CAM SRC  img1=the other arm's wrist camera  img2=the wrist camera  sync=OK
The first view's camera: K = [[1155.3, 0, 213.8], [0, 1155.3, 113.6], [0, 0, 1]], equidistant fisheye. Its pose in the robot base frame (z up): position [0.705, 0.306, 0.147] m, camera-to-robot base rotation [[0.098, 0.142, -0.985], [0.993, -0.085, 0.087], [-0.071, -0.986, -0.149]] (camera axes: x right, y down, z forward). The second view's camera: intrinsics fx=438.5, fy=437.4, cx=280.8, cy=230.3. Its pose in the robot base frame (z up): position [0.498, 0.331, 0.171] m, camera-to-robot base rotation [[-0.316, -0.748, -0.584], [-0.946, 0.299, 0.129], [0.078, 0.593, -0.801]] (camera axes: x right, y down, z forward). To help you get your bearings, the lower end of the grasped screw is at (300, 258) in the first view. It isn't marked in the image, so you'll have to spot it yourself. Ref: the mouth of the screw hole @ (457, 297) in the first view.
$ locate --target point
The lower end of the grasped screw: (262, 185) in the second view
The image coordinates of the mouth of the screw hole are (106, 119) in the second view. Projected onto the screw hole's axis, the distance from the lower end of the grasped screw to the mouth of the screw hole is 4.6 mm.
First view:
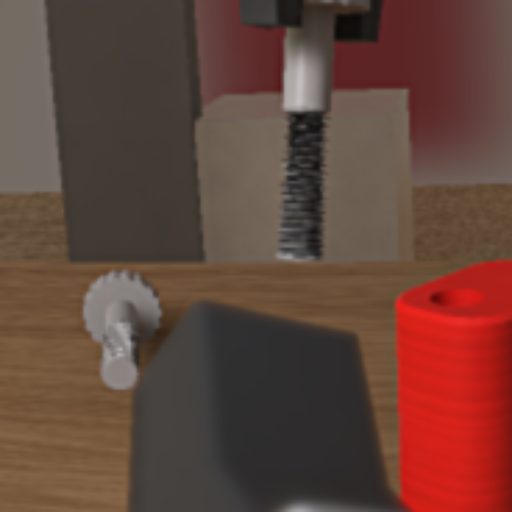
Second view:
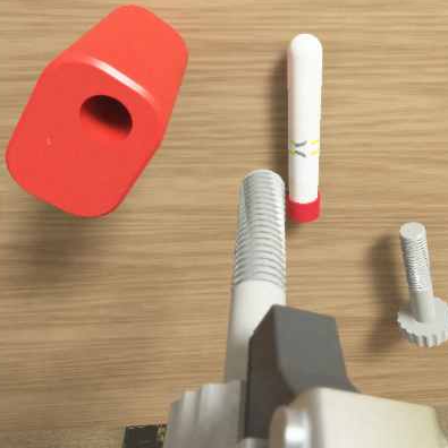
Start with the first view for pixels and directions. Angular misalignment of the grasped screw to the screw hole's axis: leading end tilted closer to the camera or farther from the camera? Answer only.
Closer
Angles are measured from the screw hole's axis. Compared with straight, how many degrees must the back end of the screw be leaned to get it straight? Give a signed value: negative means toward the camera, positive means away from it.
-10°
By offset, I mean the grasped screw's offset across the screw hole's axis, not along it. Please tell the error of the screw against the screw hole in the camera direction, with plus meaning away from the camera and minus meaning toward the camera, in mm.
+21.7 mm
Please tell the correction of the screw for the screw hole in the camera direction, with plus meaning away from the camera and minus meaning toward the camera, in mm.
-21.7 mm
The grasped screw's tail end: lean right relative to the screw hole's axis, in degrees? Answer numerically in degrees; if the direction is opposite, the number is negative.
5
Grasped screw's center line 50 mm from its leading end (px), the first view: (309, 51)
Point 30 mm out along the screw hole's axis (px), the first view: (453, 166)
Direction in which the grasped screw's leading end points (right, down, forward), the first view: [-0.04, 1.00, -0.01]
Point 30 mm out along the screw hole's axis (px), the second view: (68, 180)
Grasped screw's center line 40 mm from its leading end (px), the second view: (257, 313)
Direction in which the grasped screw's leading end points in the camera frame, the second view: [0.00, -0.73, 0.68]
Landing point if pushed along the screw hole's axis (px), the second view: (262, 177)
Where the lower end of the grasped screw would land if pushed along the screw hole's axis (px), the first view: (301, 276)
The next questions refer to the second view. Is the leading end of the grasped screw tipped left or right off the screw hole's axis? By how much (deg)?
Right, 1°
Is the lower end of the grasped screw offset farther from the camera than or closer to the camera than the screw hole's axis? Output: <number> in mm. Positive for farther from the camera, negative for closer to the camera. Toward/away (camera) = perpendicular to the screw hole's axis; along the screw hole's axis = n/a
5.8
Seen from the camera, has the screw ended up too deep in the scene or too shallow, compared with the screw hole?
Too deep
